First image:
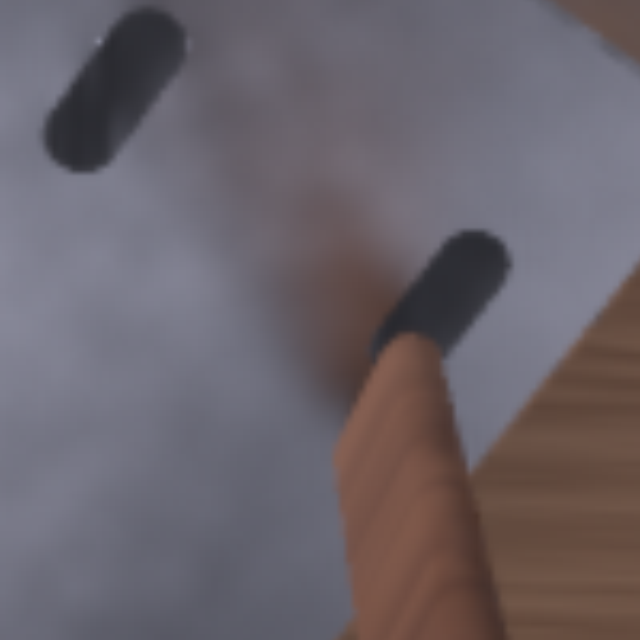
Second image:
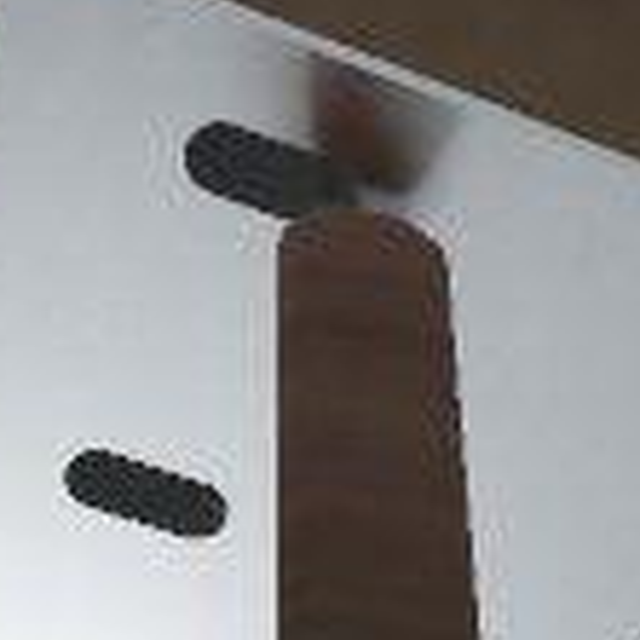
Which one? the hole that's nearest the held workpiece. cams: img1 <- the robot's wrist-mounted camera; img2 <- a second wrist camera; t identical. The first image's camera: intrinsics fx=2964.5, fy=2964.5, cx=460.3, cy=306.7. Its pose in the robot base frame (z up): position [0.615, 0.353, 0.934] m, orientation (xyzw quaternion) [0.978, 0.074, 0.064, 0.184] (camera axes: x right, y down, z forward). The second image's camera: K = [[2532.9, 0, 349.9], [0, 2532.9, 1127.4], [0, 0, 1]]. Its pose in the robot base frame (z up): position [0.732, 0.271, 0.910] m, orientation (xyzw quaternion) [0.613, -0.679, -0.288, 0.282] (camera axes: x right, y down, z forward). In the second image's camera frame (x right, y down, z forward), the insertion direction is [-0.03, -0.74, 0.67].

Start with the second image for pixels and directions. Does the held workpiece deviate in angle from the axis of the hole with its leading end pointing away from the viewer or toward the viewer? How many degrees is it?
0°
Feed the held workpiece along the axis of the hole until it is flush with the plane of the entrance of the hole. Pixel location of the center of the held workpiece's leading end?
(361, 213)
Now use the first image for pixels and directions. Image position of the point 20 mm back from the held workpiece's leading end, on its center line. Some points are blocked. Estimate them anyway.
(404, 505)
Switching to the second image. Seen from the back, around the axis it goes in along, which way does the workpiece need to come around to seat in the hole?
Clockwise
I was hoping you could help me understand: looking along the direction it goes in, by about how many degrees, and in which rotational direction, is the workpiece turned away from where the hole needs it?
11° counterclockwise
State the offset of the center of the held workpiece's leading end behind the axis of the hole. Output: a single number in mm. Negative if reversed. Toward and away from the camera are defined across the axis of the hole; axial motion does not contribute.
2.9
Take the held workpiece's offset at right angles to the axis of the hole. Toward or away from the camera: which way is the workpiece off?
Away from the camera
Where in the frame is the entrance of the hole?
(274, 178)
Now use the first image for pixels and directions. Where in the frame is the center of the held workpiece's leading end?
(383, 387)
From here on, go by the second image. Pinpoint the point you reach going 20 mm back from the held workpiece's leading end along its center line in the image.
(368, 379)
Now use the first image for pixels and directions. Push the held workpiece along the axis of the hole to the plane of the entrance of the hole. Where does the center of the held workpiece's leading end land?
(381, 377)
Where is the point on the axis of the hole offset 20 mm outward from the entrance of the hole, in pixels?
(467, 421)
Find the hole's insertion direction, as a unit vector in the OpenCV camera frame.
[-0.10, -0.37, 0.92]
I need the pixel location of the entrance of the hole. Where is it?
(439, 307)
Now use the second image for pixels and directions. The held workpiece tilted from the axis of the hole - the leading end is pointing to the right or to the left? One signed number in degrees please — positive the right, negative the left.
1
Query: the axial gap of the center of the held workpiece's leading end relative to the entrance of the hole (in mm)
1.9
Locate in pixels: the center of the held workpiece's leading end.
(361, 226)
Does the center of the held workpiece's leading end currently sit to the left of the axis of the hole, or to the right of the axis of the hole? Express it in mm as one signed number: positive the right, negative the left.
6.0
